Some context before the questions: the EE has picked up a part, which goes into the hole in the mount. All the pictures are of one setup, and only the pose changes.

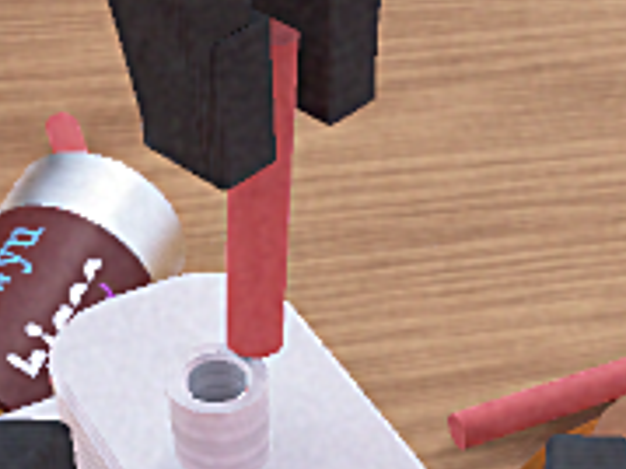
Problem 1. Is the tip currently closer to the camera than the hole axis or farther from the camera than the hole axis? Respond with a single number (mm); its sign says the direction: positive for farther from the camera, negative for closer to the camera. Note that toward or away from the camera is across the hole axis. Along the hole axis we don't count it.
5.2
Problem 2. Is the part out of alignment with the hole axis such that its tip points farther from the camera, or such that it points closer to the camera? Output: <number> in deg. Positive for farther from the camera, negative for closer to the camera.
-7
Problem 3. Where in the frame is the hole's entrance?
[216, 377]

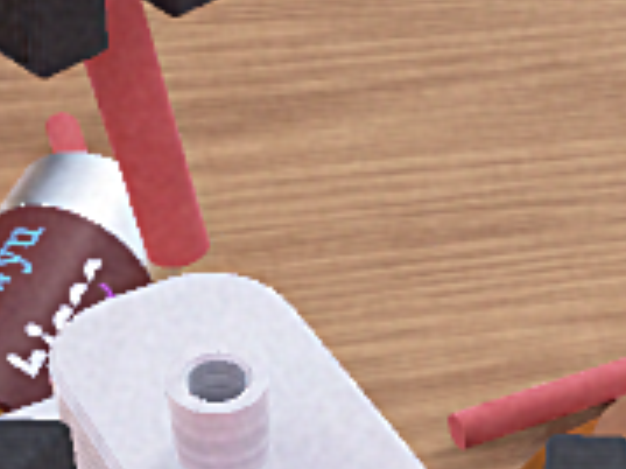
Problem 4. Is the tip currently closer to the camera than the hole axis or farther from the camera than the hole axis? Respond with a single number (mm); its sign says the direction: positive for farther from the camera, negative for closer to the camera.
2.9
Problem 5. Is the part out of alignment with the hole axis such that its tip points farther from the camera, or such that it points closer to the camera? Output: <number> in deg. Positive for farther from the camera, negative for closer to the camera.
-3
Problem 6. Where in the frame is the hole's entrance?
[216, 377]

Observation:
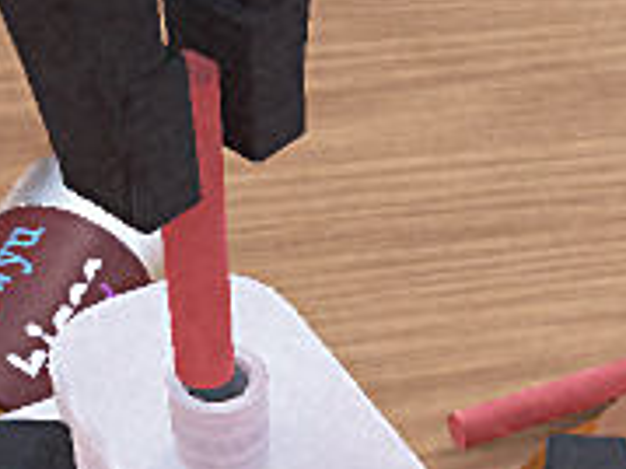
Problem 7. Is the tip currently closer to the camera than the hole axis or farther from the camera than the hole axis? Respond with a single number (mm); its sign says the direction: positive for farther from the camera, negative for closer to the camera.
0.3
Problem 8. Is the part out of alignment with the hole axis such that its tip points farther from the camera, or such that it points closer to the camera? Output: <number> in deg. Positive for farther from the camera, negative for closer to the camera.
-3
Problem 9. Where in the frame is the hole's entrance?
[216, 377]

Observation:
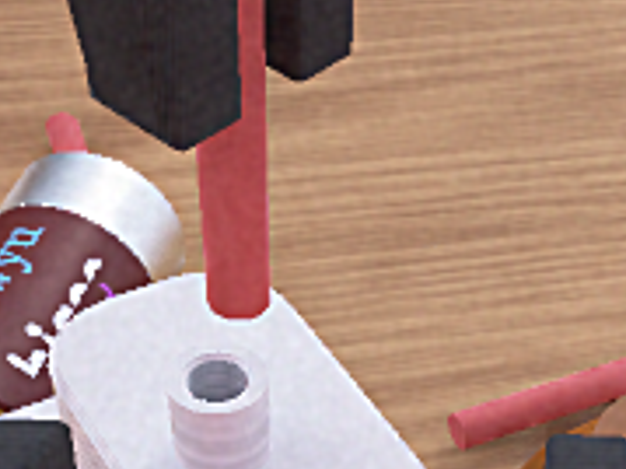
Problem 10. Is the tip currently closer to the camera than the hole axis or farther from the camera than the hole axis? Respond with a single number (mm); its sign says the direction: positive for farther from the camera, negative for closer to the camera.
-2.2
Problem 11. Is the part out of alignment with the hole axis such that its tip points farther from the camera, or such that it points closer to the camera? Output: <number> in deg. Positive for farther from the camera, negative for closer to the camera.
2
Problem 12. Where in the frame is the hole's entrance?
[216, 377]

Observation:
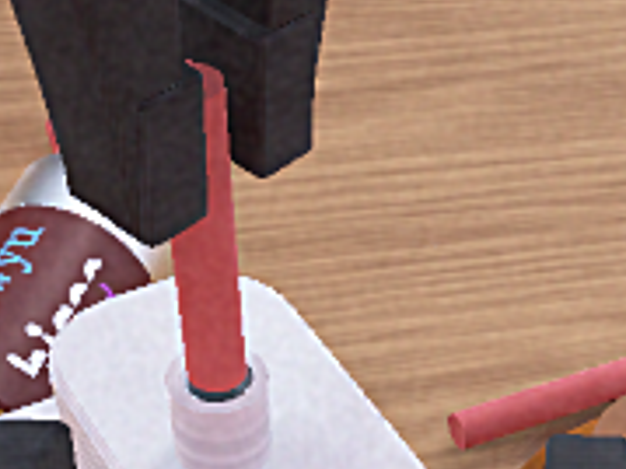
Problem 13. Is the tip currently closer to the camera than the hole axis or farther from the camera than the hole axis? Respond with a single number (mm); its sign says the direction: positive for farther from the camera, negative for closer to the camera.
-0.1
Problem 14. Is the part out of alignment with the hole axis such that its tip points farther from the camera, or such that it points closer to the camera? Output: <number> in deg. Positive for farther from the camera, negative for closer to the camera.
0
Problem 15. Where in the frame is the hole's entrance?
[216, 377]
